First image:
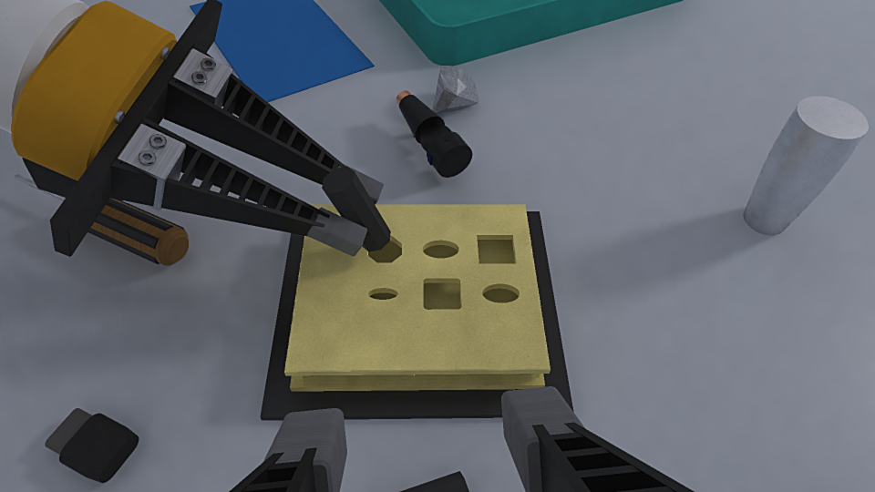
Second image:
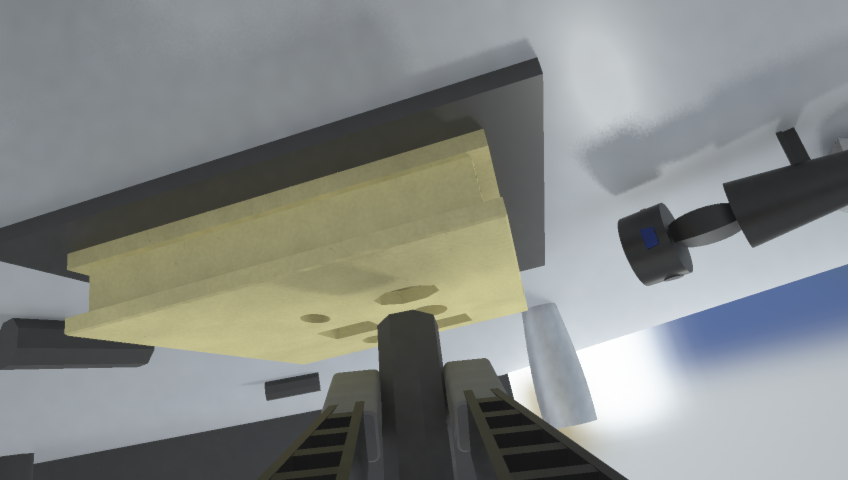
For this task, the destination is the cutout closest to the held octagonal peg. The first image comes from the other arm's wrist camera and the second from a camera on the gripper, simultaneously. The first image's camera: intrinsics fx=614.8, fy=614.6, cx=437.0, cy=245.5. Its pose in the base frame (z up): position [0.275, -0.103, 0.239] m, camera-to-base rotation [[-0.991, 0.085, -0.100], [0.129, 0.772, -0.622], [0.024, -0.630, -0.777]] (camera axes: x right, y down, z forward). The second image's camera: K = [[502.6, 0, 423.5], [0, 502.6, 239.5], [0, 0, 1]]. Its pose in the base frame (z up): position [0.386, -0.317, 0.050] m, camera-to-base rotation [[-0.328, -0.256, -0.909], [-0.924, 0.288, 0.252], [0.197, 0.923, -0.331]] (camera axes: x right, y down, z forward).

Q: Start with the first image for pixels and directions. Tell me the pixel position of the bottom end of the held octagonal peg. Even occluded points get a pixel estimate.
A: [376, 238]
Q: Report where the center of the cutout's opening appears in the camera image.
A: [384, 249]
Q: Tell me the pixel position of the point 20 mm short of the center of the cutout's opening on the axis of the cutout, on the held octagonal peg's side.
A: [382, 220]
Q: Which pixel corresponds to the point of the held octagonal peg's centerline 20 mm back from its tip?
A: [358, 210]
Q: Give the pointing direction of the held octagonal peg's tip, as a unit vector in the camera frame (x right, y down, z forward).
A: [0.31, 0.58, 0.75]
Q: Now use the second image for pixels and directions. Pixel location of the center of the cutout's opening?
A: [407, 295]
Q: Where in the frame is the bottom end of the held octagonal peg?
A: [407, 325]
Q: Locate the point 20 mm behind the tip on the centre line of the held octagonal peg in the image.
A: [415, 409]
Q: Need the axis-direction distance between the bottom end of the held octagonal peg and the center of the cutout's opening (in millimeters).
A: 7.9
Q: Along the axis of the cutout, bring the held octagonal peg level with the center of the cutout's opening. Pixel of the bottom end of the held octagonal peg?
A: [401, 293]
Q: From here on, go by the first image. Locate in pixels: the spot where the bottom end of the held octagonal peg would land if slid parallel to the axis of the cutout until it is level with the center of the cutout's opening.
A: [377, 250]
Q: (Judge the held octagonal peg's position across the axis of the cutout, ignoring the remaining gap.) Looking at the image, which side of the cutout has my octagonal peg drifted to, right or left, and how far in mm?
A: Left, 3.5 mm
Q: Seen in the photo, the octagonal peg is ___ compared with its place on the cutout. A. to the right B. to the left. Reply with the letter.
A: B
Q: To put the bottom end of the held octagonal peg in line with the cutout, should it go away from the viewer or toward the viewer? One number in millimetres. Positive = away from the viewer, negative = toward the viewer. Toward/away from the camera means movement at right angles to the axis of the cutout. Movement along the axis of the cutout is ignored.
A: +0.1
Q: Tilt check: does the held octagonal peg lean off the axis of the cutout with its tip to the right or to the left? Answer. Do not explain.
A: Right
